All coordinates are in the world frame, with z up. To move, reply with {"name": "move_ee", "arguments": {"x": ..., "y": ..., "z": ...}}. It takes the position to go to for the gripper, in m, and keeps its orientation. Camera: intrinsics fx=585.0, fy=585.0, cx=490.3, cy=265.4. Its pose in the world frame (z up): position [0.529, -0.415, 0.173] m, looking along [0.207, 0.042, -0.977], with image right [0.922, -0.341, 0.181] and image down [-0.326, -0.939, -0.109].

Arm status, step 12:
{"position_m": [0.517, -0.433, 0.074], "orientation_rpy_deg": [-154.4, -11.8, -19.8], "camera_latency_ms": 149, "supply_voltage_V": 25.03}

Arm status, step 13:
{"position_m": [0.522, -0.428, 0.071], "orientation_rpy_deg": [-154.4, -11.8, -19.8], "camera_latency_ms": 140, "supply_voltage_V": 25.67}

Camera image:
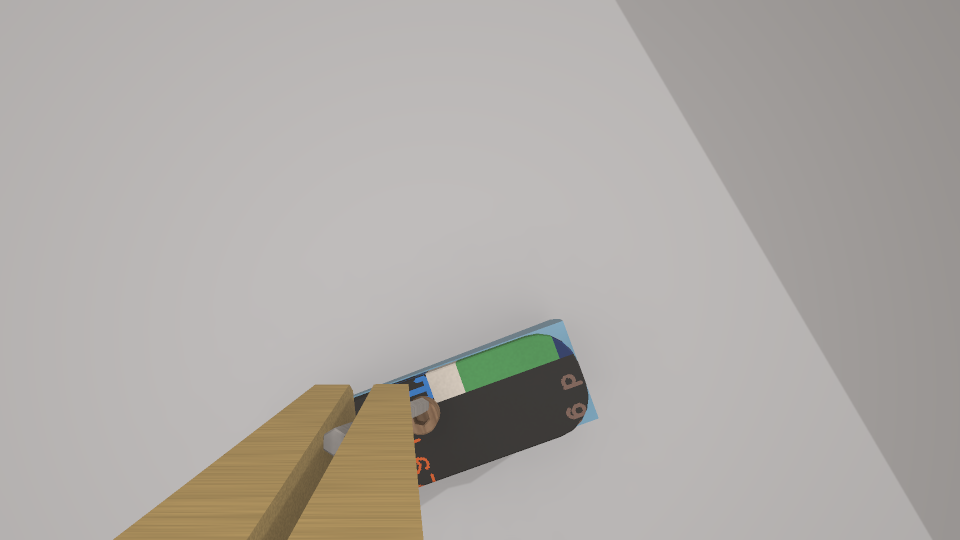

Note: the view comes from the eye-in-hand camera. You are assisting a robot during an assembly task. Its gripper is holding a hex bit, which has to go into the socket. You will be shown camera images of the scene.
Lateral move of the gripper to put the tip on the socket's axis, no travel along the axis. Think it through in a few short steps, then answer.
Now at [0.522, -0.428, 0.071]
Move by [-0.003, -0.004, -0.001]
x: 0.522 - 0.003 = 0.519
y: -0.428 - 0.004 = -0.432
z: 0.071 - 0.001 = 0.070
So: {"name": "move_ee", "arguments": {"x": 0.519, "y": -0.432, "z": 0.070}}
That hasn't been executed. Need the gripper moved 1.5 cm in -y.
{"name": "move_ee", "arguments": {"x": 0.522, "y": -0.443, "z": 0.071}}
